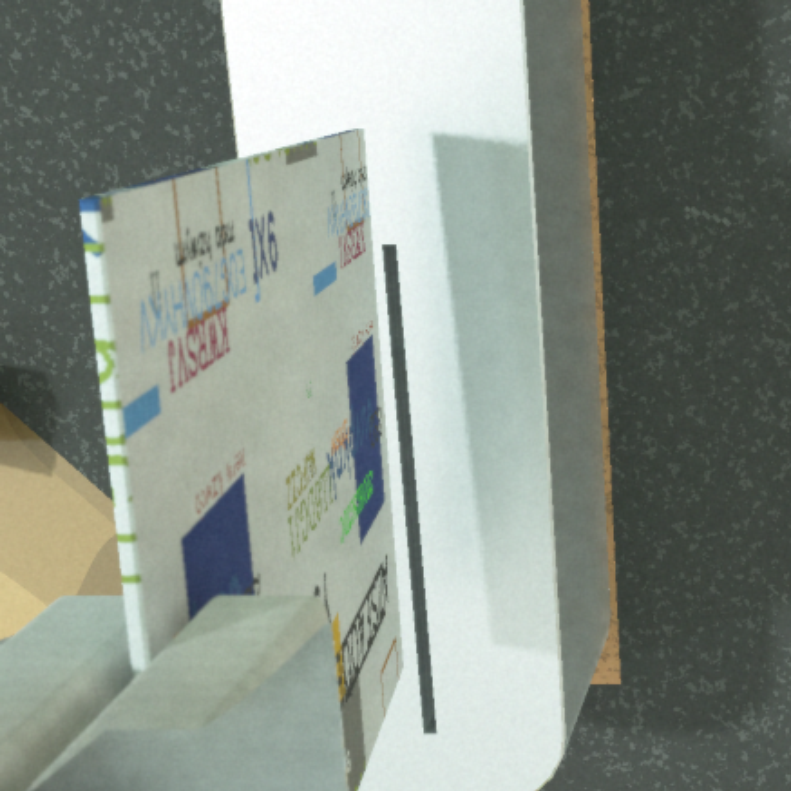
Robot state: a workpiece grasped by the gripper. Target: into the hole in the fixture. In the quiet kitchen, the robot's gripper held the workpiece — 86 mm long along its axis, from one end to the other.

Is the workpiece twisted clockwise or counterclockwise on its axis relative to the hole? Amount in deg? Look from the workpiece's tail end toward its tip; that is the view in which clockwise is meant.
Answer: 0.0°

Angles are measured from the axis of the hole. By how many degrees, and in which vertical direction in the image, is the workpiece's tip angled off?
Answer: 3.8° down

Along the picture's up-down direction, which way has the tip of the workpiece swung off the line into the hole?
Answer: Downward

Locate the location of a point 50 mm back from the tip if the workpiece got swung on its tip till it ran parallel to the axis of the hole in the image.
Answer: [192, 590]

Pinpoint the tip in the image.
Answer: [380, 407]

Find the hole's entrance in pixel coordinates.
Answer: [410, 499]

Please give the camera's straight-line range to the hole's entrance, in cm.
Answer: 19.1 cm

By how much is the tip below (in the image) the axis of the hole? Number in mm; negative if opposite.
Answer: -12.8

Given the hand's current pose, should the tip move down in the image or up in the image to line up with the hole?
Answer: Down

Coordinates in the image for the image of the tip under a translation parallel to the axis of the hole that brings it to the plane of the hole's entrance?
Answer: [405, 383]
